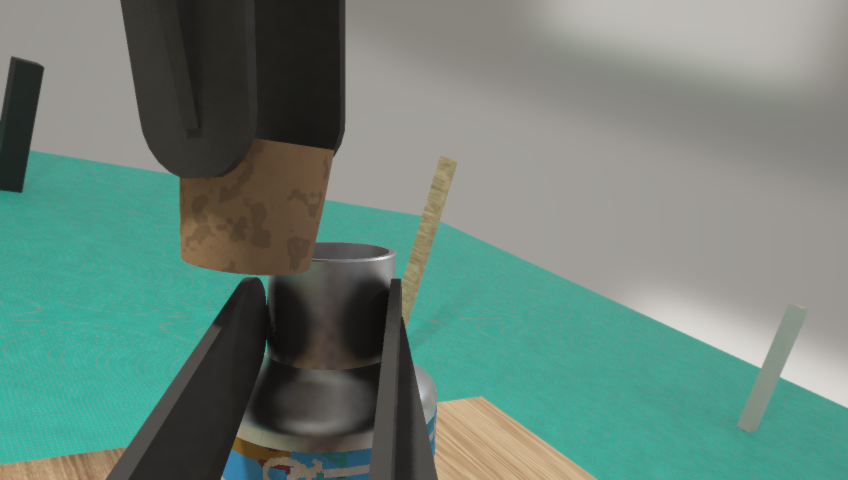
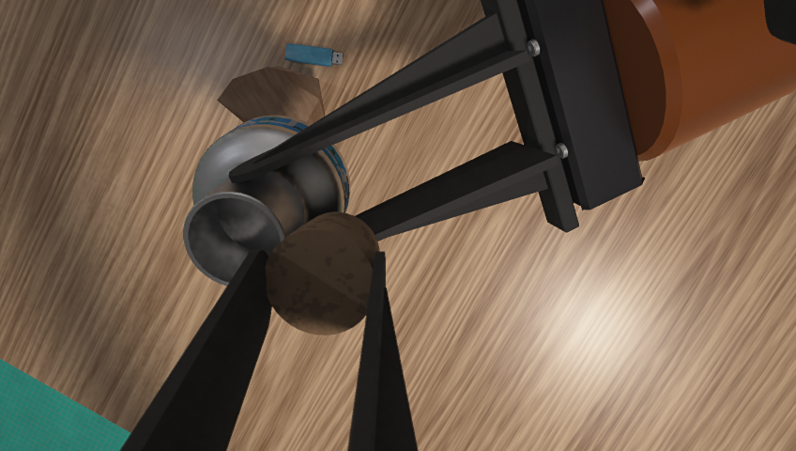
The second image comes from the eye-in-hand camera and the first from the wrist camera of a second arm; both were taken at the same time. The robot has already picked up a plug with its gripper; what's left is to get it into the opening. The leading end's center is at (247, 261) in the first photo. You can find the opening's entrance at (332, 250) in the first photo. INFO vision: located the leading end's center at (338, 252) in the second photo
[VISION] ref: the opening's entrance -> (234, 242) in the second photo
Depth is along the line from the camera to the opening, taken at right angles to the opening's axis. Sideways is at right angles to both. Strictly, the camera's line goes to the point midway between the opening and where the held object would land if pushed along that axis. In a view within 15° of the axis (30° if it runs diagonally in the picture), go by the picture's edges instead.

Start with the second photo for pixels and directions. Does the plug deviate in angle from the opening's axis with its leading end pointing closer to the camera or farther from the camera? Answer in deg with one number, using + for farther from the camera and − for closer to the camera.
+3

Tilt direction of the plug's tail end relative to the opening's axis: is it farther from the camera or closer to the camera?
closer

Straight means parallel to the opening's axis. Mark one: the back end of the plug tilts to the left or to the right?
left

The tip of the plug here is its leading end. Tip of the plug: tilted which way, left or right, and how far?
5° to the right
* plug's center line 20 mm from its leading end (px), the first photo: (258, 158)
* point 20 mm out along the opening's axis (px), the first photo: (334, 166)
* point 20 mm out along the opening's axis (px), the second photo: (208, 273)
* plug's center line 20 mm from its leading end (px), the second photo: (322, 278)
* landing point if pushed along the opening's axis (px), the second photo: (339, 250)
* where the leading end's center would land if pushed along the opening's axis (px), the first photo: (247, 268)

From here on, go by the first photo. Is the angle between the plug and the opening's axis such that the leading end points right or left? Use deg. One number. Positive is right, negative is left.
-6

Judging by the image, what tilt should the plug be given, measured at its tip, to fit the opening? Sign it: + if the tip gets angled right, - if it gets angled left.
6°

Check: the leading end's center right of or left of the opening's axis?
left

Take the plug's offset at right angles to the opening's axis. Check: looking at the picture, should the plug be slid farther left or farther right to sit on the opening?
Farther right
